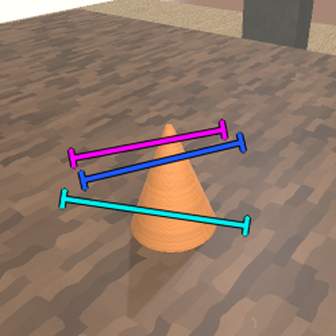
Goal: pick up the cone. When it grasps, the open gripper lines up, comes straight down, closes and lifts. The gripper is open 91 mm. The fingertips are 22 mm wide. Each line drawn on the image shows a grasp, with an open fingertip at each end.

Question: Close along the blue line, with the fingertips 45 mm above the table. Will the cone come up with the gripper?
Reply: Yes
